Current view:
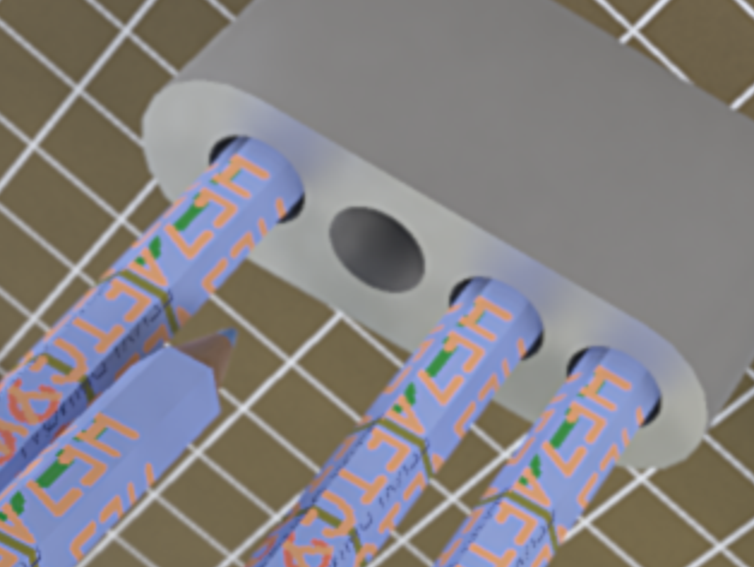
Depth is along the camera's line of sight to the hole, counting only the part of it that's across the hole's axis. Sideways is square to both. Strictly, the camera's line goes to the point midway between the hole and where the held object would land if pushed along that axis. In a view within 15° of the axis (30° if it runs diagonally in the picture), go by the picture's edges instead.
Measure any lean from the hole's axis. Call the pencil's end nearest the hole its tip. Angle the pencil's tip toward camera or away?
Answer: toward

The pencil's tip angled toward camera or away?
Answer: away

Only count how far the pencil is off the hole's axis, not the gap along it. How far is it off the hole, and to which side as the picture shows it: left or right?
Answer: 5.4 mm to the left
